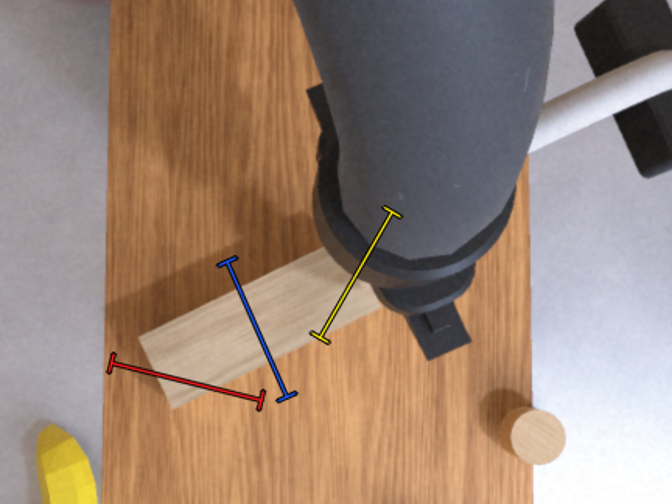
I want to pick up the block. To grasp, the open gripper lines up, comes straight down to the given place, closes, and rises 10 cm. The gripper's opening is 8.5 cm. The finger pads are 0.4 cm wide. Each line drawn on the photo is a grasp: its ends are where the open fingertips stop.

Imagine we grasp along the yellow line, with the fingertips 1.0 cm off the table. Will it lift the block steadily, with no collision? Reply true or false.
false
